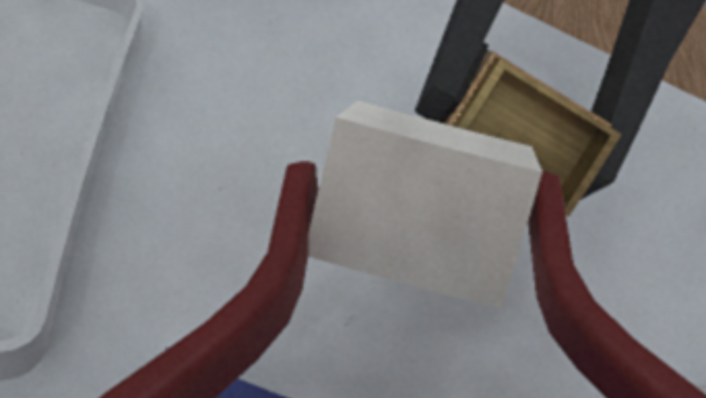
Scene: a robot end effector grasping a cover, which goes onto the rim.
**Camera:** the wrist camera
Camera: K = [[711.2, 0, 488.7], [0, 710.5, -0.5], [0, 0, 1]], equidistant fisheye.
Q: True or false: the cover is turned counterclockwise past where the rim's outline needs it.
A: True
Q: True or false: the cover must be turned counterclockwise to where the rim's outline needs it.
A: False
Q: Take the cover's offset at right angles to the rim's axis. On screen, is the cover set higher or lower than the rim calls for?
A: lower
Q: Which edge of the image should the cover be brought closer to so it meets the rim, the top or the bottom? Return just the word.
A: top
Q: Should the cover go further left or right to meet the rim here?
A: right
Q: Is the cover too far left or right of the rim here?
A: left
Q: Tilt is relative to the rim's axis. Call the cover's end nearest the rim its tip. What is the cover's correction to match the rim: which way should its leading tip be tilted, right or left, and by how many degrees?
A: Left, 3 degrees
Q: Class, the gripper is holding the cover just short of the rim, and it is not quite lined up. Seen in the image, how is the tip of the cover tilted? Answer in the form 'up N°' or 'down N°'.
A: up 2°
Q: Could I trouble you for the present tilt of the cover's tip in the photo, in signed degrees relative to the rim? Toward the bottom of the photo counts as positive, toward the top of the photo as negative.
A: -2°
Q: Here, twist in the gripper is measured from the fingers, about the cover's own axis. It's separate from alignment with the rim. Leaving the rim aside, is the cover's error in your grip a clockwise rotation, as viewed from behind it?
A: Yes
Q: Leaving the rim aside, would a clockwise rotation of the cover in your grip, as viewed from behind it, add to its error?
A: Yes
